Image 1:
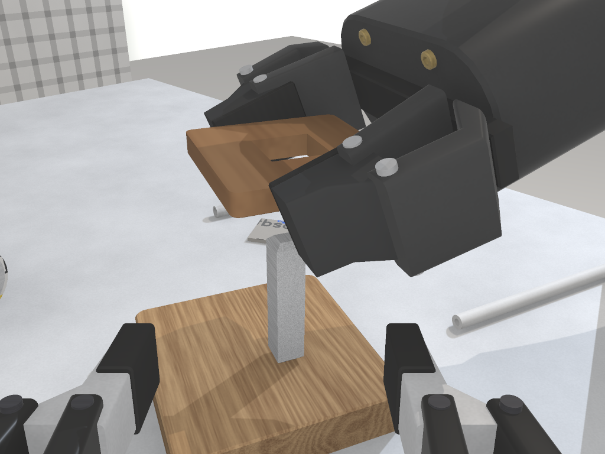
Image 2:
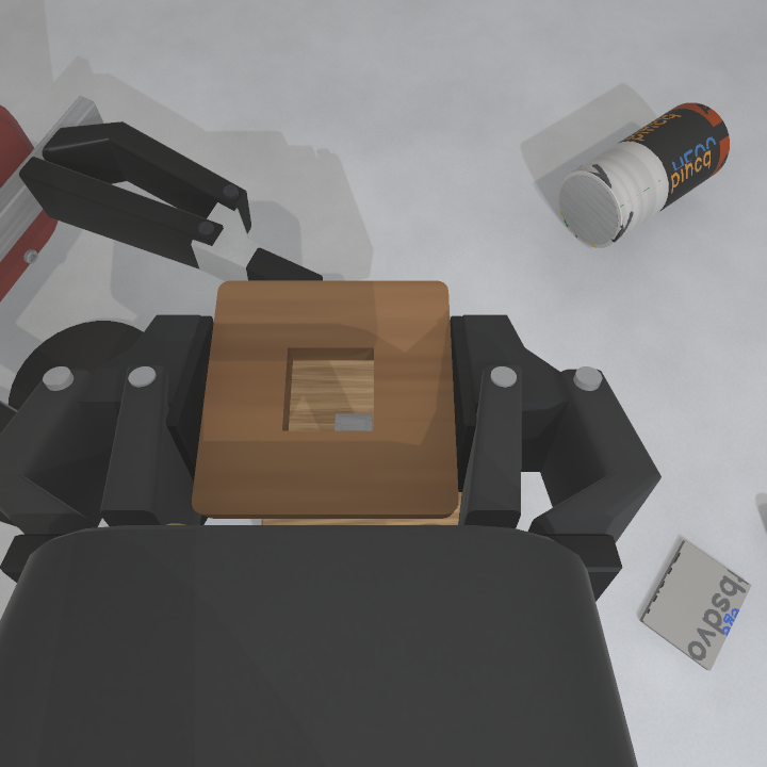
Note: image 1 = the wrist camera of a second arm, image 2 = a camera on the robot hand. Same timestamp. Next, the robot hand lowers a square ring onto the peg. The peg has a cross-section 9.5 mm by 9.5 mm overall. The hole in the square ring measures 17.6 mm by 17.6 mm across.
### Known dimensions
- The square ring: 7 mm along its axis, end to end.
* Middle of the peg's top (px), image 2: (353, 429)
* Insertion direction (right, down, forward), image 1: [-0.01, 0.89, 0.46]
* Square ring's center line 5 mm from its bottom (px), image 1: (290, 152)
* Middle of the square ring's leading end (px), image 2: (332, 399)
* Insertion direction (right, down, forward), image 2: [-0.01, 0.36, 0.93]
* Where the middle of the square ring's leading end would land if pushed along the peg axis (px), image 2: (340, 430)
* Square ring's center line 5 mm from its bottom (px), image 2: (330, 390)
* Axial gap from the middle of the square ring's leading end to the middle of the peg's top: 23.8 mm
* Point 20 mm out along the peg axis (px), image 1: (285, 177)
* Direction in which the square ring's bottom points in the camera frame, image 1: [-0.01, 0.88, 0.47]
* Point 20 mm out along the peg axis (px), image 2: (349, 403)
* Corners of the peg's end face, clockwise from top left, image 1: (274, 235), (290, 231), (297, 239), (280, 243)
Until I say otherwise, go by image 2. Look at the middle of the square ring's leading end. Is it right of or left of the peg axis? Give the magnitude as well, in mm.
Left, 3.2 mm
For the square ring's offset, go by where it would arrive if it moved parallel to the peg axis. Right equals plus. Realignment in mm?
3.2 mm
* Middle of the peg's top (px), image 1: (285, 237)
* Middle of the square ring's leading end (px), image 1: (290, 169)
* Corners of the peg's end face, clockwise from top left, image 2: (342, 418), (364, 419), (364, 440), (341, 440)
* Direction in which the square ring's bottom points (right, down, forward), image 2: [0.00, 0.36, 0.93]
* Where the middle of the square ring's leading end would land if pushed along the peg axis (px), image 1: (290, 242)
